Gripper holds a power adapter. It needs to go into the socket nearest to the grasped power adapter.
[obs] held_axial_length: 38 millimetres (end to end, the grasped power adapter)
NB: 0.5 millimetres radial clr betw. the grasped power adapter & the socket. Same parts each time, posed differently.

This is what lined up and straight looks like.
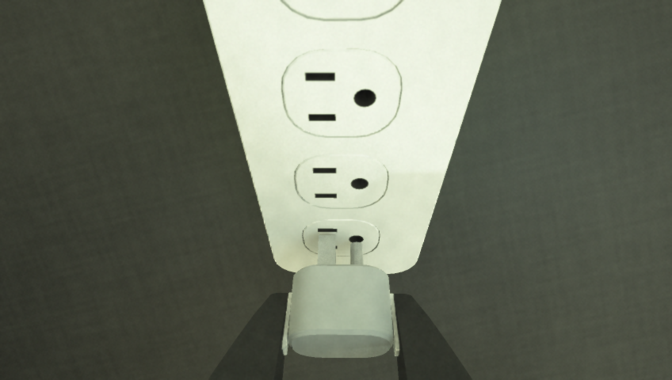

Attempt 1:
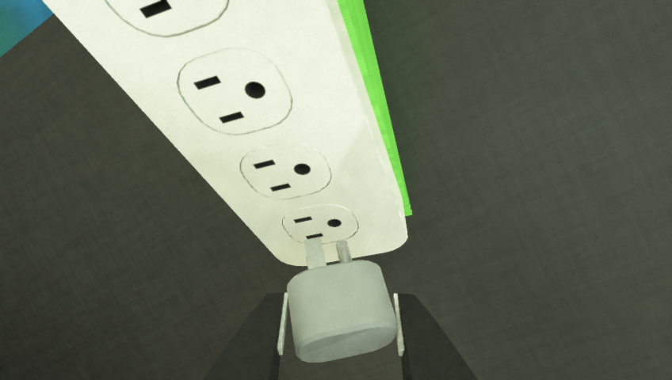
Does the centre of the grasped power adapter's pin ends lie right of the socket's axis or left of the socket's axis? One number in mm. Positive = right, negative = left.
2.3

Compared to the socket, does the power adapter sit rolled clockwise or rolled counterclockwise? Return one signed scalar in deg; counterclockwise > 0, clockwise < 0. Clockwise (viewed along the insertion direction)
-18

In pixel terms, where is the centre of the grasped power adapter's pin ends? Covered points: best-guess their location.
(326, 245)

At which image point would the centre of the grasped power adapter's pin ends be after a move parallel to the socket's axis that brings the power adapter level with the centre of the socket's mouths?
(326, 222)

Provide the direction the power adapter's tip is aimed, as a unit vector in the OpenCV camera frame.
[-0.20, -0.76, 0.62]

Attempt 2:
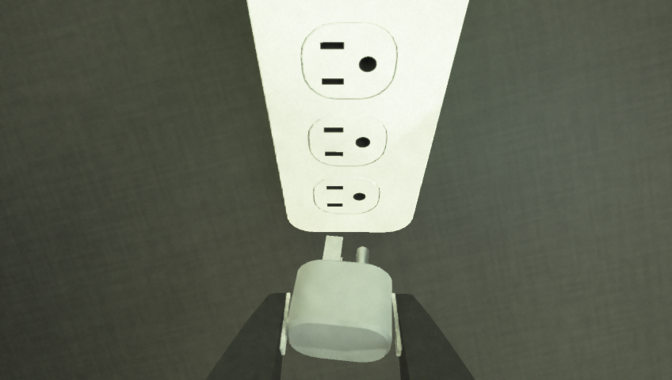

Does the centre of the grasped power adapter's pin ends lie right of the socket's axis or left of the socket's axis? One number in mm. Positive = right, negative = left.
0.5

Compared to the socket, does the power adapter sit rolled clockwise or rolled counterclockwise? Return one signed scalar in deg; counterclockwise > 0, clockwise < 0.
0

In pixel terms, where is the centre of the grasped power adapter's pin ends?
(347, 248)

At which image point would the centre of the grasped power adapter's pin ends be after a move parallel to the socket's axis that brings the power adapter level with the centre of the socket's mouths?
(347, 188)

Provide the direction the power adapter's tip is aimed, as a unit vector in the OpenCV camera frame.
[0.11, -0.69, 0.72]

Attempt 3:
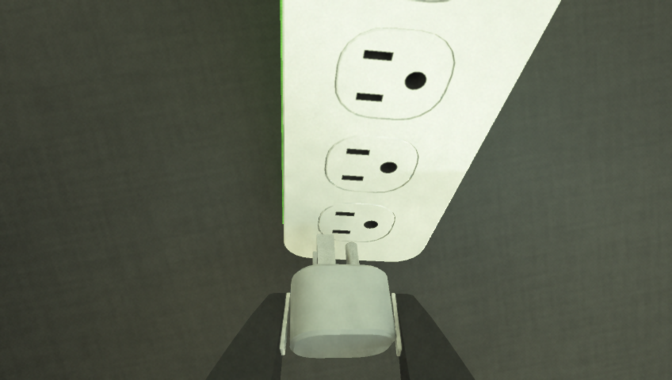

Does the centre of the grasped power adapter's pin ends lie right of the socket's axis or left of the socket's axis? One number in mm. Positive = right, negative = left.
-8.0

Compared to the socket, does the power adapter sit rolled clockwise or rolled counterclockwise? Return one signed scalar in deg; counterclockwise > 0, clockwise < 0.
-3

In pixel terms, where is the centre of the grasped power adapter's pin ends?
(336, 243)

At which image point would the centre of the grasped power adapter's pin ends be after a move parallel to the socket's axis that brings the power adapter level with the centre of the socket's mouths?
(335, 226)

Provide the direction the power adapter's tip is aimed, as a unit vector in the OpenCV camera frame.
[-0.06, -0.78, 0.62]

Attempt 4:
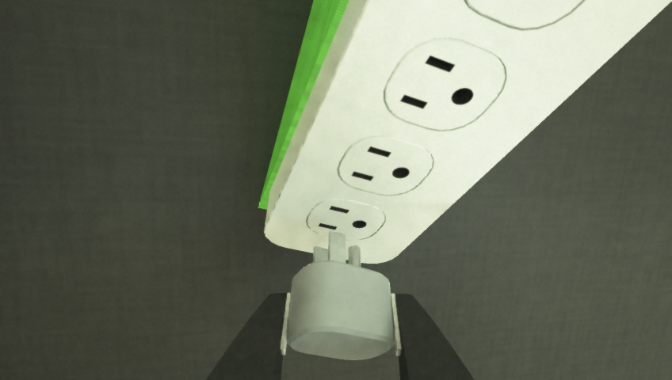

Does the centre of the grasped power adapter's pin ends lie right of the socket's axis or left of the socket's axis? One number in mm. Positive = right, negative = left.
-1.7

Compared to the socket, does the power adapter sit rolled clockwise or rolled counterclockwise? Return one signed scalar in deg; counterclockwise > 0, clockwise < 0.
-7

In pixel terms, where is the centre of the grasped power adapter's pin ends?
(341, 244)

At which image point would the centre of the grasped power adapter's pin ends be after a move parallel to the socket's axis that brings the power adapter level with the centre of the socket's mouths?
(341, 225)

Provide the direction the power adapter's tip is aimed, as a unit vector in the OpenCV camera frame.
[0.01, -0.78, 0.62]

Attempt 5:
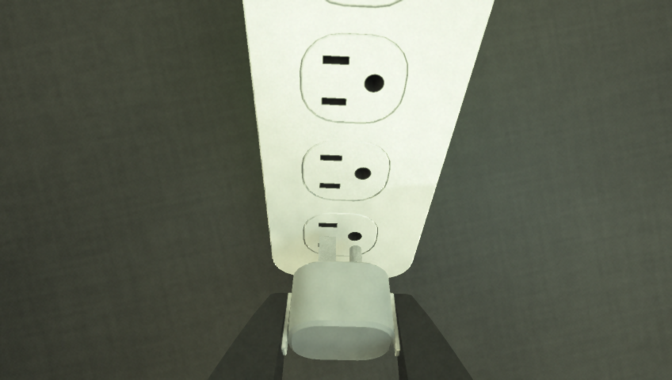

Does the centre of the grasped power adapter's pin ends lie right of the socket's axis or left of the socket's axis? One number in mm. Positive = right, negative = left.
0.0

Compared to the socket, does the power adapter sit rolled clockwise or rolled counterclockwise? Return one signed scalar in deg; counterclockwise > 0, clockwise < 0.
0

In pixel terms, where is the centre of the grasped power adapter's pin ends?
(340, 247)

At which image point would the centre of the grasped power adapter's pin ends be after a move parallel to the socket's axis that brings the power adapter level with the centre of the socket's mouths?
(340, 235)

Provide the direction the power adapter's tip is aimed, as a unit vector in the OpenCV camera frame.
[0.00, -0.70, 0.72]

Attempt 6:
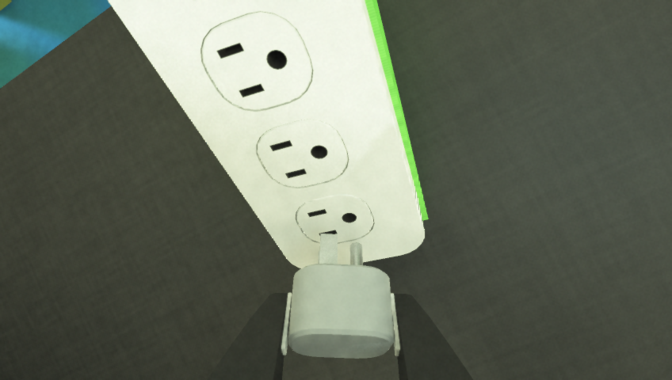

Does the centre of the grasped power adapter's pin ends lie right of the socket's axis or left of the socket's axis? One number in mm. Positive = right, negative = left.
2.4

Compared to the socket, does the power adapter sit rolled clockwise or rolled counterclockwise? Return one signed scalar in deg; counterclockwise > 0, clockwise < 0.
-24

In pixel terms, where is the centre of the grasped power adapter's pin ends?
(340, 244)

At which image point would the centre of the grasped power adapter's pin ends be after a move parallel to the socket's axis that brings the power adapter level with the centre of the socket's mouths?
(341, 227)

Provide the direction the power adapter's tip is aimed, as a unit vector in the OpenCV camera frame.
[0.01, -0.78, 0.62]

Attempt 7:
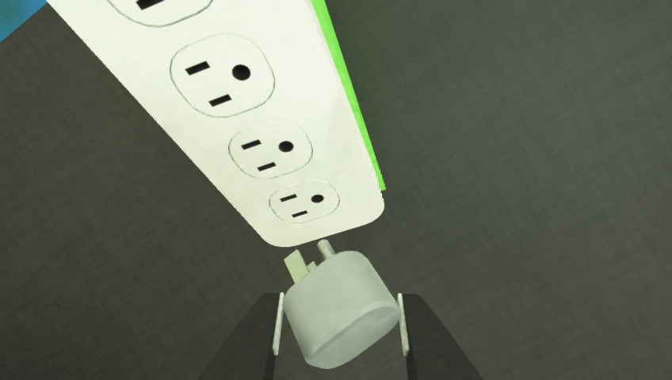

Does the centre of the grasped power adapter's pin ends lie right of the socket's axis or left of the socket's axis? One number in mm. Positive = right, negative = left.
-0.2

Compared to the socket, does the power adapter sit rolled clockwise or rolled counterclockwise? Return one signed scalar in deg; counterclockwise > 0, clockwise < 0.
10

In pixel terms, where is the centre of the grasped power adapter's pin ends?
(310, 252)

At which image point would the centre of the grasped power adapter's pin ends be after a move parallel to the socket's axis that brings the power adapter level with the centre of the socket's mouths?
(303, 197)

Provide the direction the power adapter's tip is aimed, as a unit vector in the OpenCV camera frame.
[-0.44, -0.62, 0.65]
